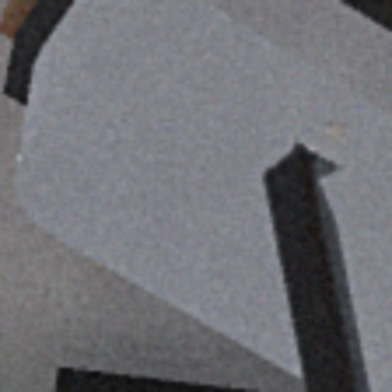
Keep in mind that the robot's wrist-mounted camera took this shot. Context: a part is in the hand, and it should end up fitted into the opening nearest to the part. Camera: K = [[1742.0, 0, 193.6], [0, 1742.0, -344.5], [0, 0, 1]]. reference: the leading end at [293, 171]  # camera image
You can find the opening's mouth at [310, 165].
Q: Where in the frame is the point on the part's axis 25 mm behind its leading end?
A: [331, 356]
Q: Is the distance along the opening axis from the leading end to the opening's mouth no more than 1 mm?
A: no
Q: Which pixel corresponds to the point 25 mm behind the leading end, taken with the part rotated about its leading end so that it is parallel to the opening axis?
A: [313, 351]
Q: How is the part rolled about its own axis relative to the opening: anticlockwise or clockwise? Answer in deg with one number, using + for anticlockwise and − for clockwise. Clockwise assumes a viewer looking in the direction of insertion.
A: -36
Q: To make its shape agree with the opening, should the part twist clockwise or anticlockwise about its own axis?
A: anticlockwise
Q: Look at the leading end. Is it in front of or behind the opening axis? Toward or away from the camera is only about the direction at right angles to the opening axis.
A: in front
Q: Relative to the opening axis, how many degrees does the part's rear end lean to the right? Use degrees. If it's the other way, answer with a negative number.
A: 3
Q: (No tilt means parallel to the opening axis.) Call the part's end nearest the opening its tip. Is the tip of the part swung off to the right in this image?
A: No.
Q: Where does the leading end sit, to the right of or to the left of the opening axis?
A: left
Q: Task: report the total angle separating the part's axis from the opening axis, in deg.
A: 3°
